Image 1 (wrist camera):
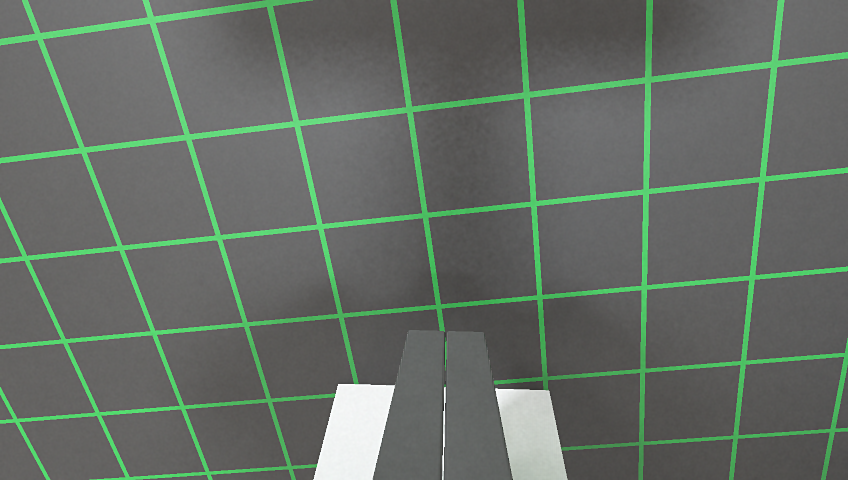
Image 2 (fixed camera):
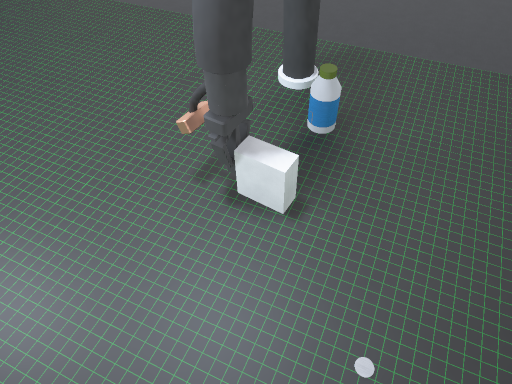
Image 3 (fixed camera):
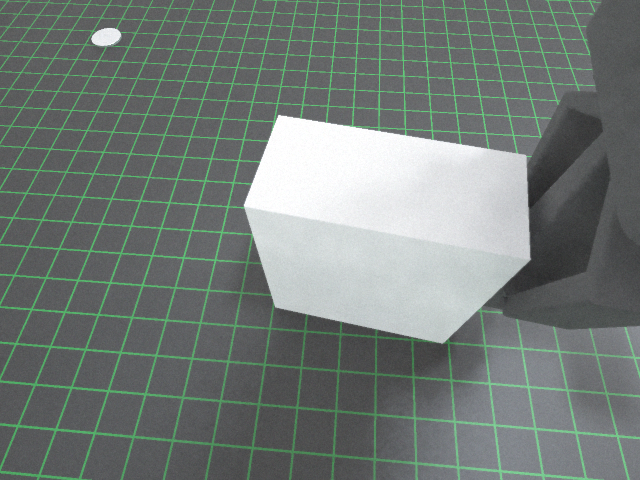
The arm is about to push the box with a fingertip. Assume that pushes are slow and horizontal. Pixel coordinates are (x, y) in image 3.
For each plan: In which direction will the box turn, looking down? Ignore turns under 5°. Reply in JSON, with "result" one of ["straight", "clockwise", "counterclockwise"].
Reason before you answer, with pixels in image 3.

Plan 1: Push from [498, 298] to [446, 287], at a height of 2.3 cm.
Center of mass: [373, 247]
The line of the push goes through the center of mass.
That leaves almost no lever to turn it.
Answer: {"result": "straight"}
